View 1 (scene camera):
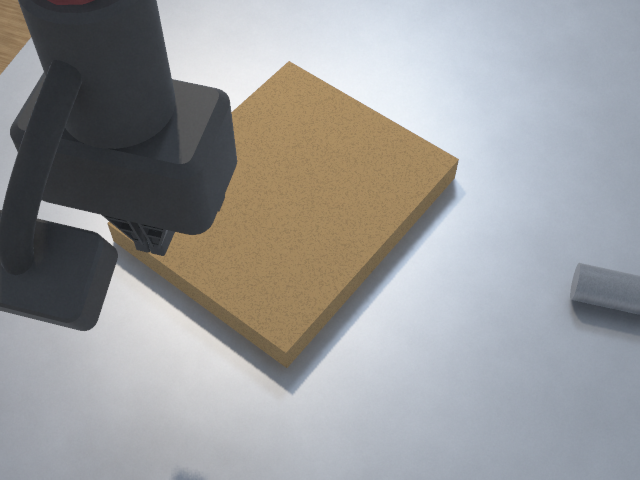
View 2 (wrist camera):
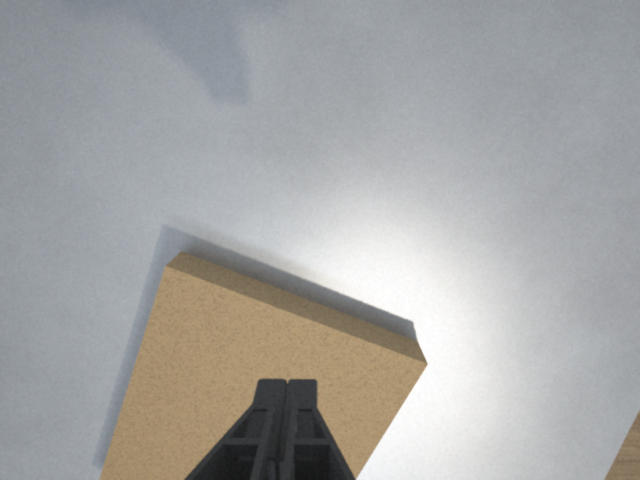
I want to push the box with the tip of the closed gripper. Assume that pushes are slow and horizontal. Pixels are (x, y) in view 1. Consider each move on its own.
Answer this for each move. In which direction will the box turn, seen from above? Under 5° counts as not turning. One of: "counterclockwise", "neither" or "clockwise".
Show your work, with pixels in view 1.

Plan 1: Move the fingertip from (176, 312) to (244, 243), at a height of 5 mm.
Center of mass: (288, 199)
Looking along the push, its line passes 3 mm left of the center of mass.
That leaves almost no lever to turn it.
Answer: neither

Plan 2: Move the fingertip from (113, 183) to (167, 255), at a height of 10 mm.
Center of mass: (288, 199)
Looking along the push, its line passes 97 mm right of the center of mass.
Pushing on the right turns it counterclockwise.
Answer: counterclockwise

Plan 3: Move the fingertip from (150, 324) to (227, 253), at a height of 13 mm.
Center of mass: (288, 199)
Looking along the push, its line passes 1 mm left of the center of mass.
That leaves almost no lever to turn it.
Answer: neither

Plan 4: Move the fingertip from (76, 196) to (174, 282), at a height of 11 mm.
Center of mass: (288, 199)
Looking along the push, its line passes 105 mm right of the center of mass.
Pushing on the right turns it counterclockwise.
Answer: counterclockwise

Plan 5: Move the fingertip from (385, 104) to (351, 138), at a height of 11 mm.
Center of mass: (288, 199)
Looking along the push, its line passes 1 mm left of the center of mass.
That leaves almost no lever to turn it.
Answer: neither

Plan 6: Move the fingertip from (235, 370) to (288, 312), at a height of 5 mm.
Center of mass: (288, 199)
Looking along the push, its line passes 58 mm right of the center of mass.
Pushing on the right turns it counterclockwise.
Answer: counterclockwise
